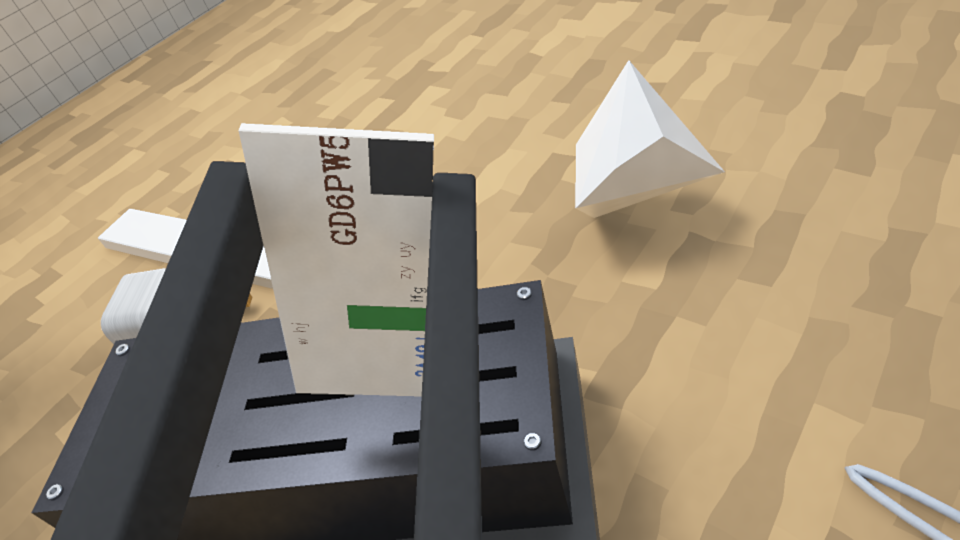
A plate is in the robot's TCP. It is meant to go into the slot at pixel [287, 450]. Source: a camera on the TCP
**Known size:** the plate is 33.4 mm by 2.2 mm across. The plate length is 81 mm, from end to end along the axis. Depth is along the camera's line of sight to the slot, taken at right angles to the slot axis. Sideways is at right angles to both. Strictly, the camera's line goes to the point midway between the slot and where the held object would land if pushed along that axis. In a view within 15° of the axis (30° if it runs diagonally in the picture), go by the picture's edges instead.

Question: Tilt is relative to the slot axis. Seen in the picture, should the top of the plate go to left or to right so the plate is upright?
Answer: left
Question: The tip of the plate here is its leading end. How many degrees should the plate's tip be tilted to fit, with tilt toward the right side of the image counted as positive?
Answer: 12°
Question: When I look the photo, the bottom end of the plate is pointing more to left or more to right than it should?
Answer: left
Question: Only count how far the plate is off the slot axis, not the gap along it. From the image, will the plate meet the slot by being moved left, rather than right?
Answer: Yes
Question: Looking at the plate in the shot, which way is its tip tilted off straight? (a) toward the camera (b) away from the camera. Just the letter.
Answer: b
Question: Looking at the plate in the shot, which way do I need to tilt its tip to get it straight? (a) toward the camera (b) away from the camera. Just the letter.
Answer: a
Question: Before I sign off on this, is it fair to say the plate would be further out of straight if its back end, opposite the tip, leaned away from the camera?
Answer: No
